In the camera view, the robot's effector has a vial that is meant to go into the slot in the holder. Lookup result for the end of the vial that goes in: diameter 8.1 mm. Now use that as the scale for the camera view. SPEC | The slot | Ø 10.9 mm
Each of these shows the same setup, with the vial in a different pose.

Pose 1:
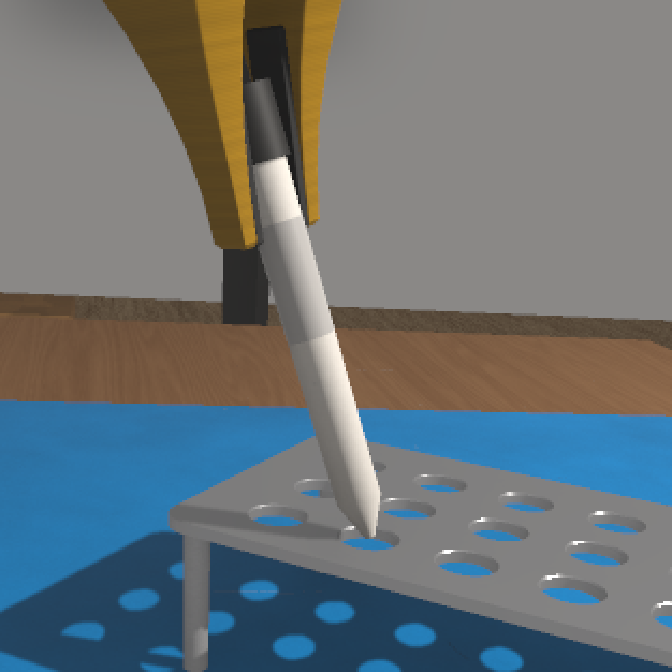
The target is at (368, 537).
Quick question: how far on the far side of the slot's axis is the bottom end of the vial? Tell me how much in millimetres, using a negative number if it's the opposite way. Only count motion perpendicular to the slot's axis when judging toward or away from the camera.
-0.6

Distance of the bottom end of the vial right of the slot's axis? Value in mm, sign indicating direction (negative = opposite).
0.2
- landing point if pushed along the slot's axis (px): (369, 538)

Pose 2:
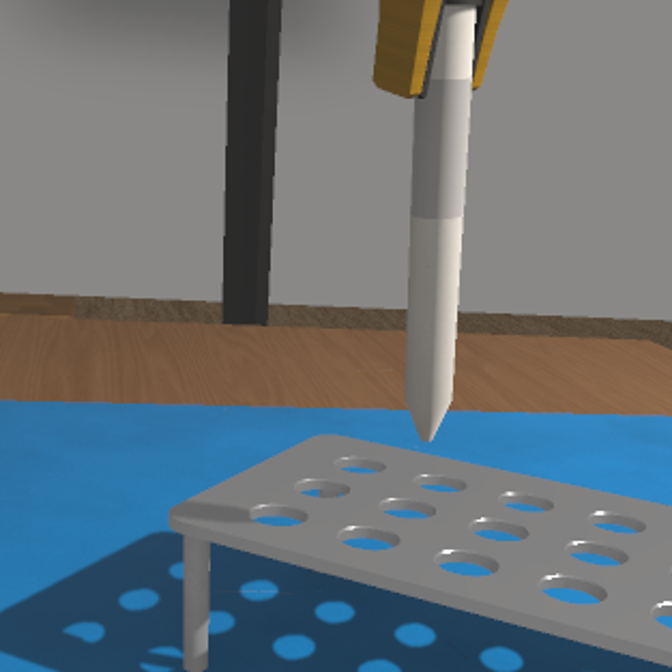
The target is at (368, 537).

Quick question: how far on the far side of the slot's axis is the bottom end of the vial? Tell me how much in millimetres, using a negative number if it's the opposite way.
1.2

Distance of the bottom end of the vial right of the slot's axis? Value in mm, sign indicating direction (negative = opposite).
8.2
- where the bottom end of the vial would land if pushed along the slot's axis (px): (413, 540)

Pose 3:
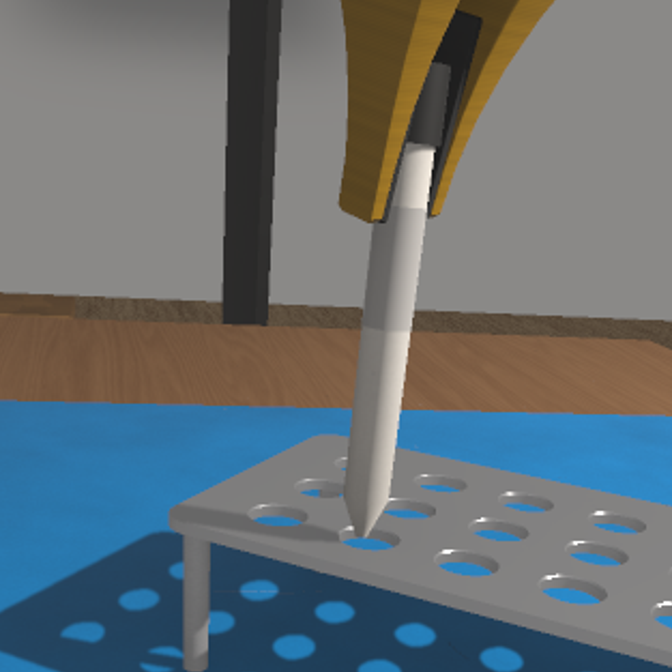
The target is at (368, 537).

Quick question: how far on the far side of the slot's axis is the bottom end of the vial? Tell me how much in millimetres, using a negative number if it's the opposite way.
-2.1

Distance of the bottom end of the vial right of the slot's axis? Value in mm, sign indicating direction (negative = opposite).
-1.4
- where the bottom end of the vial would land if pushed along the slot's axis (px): (360, 541)

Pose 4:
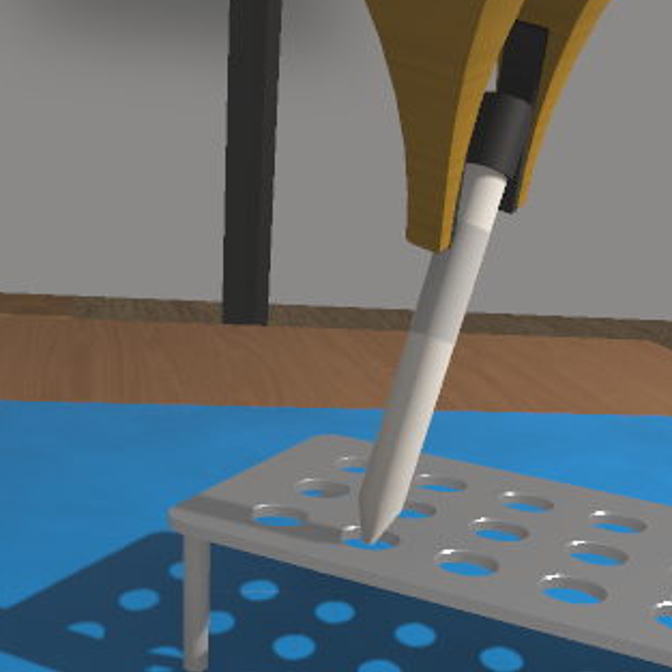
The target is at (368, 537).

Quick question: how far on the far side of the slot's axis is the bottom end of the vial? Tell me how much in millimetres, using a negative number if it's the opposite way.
-3.5

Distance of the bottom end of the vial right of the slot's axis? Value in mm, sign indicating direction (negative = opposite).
-0.1
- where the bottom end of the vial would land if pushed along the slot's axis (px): (367, 544)

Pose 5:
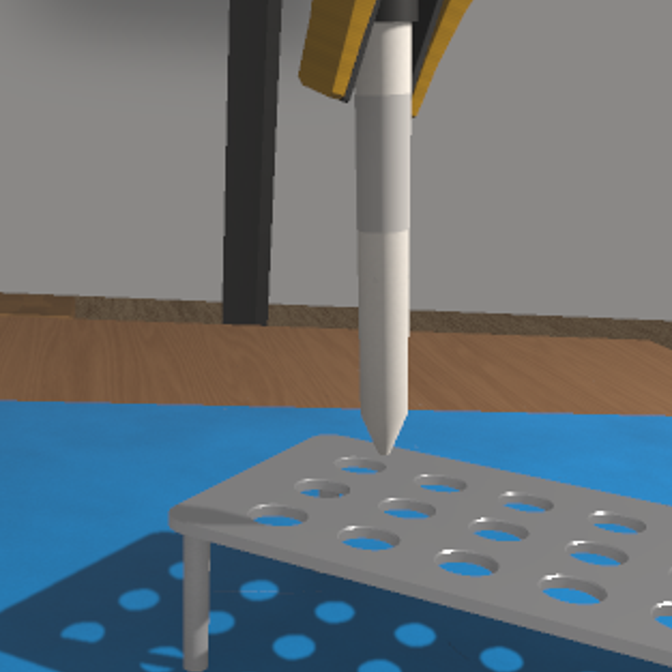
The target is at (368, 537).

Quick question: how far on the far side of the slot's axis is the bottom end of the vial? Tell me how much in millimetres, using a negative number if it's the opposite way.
-0.7

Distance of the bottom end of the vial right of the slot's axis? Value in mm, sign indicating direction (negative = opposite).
1.2
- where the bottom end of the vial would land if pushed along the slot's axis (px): (375, 539)

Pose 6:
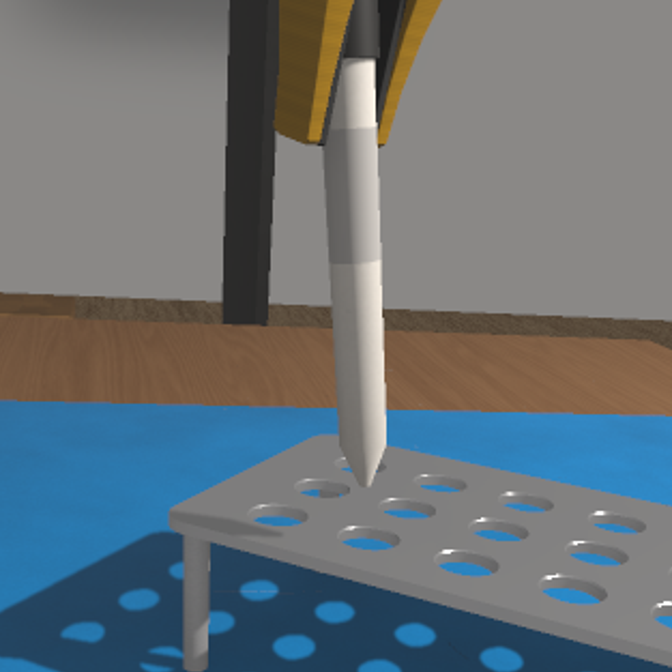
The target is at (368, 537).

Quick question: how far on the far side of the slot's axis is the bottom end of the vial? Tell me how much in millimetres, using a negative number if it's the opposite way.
-4.5

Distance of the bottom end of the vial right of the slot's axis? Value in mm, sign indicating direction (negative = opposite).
-1.6
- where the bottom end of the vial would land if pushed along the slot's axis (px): (358, 546)

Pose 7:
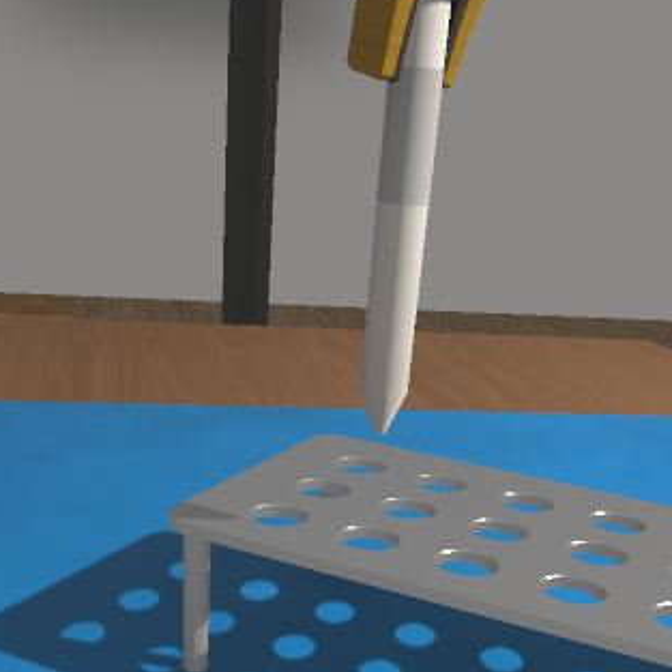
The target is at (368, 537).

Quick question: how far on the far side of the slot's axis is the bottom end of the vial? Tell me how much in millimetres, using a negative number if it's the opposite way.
0.0

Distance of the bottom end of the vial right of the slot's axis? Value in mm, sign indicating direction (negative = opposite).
0.0
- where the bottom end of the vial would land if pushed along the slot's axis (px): (368, 537)

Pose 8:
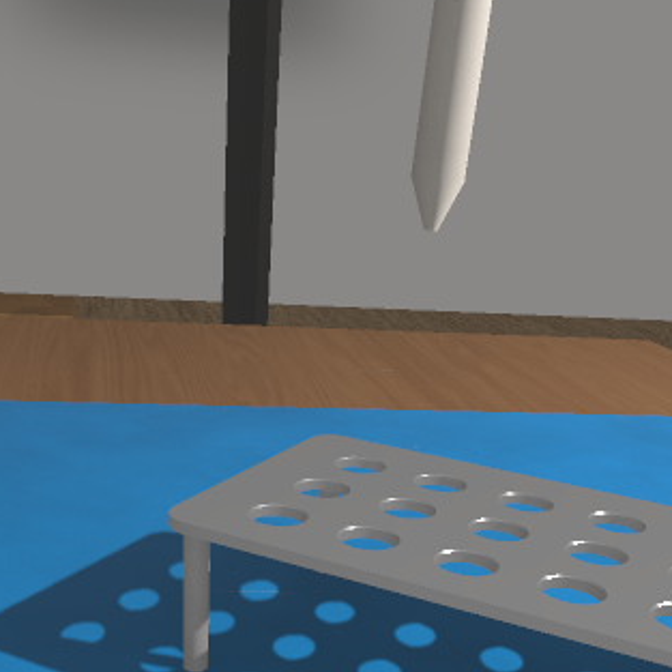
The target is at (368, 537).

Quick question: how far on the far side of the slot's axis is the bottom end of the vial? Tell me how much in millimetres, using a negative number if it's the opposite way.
-3.3

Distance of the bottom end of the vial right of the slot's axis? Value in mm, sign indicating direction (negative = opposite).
4.8
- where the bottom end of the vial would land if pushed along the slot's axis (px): (394, 547)
